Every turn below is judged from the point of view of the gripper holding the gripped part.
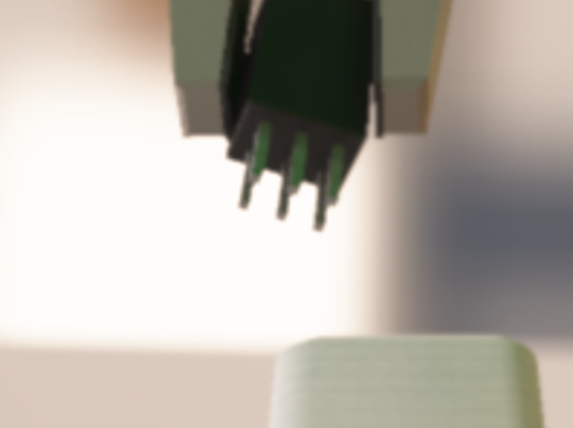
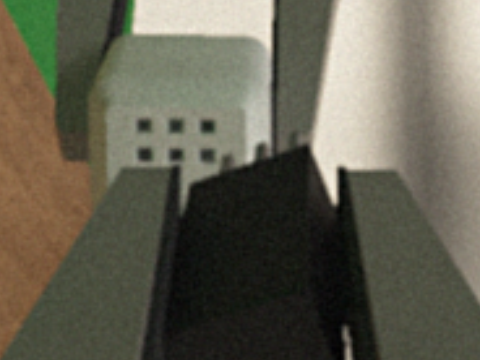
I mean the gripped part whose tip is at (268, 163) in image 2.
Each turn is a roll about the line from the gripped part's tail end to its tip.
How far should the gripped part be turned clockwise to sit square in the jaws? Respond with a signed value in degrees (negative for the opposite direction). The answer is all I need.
22
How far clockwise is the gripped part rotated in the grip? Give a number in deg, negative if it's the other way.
-22
